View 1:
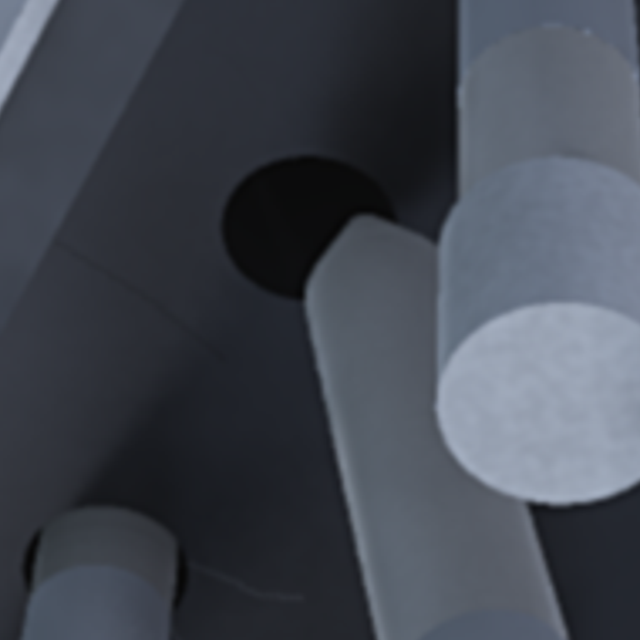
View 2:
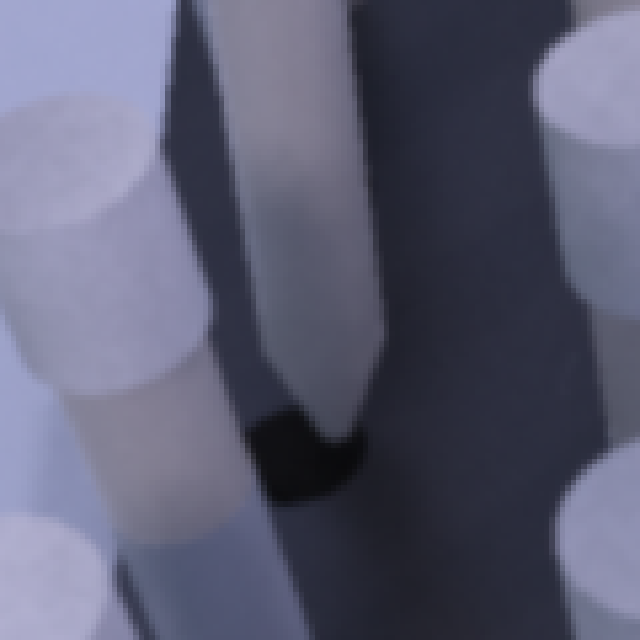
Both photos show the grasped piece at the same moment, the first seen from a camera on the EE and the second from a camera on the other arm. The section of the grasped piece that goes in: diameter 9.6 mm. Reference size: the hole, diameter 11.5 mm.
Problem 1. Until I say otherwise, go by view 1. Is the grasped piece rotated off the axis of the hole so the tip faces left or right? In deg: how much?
left, 8°
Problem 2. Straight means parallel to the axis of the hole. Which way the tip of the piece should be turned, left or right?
It should be turned to the right.
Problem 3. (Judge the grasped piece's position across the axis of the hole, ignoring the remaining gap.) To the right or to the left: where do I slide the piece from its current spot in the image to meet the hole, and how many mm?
To the left, 3.6 mm
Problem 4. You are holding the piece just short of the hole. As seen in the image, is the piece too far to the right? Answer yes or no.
Yes
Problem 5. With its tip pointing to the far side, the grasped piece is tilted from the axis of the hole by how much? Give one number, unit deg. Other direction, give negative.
7
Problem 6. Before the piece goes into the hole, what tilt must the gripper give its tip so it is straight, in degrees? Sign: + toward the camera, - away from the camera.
+7°
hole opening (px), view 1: (309, 229)
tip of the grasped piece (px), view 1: (364, 231)
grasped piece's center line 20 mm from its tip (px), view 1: (406, 391)
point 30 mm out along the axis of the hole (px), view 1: (286, 532)
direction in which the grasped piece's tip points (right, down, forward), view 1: [-0.15, -0.37, 0.92]
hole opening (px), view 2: (298, 454)
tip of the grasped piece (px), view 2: (336, 430)
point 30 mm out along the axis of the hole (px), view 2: (204, 156)
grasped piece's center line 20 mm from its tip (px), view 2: (305, 211)
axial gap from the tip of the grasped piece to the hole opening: 0.4 mm
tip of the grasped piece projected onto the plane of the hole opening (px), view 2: (337, 433)
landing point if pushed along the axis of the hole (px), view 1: (364, 227)
